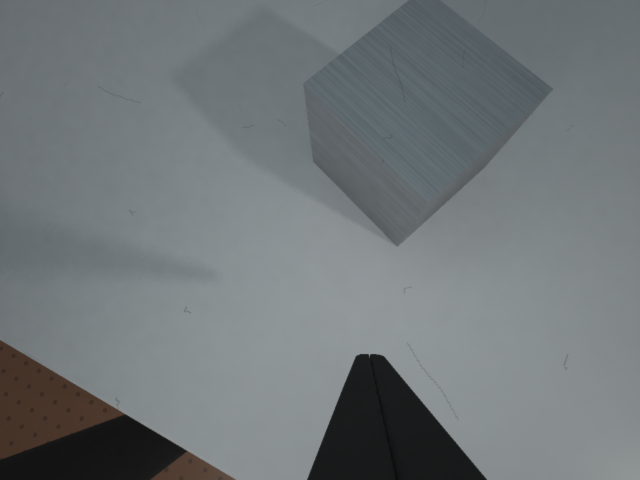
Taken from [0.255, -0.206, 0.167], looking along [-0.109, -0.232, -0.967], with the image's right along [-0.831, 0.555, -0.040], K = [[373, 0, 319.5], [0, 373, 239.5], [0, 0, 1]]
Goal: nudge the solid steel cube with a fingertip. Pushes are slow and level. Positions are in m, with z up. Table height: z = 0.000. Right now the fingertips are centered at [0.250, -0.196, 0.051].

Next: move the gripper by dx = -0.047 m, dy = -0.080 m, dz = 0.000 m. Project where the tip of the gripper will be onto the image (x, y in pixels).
[345, 87]

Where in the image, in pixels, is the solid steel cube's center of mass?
[409, 132]

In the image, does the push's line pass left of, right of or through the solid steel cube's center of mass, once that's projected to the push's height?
Left of it

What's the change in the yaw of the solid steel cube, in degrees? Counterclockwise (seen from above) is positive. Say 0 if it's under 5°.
-24

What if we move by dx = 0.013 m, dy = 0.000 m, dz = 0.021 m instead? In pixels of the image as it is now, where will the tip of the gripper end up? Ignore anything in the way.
[333, 395]

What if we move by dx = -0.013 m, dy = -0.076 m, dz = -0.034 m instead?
[283, 184]

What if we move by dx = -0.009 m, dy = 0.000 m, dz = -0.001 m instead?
[393, 342]

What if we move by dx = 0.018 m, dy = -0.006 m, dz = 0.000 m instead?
[306, 378]

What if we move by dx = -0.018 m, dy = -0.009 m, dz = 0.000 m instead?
[402, 299]

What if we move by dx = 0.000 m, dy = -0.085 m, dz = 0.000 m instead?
[225, 145]

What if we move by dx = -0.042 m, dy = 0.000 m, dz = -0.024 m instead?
[456, 290]
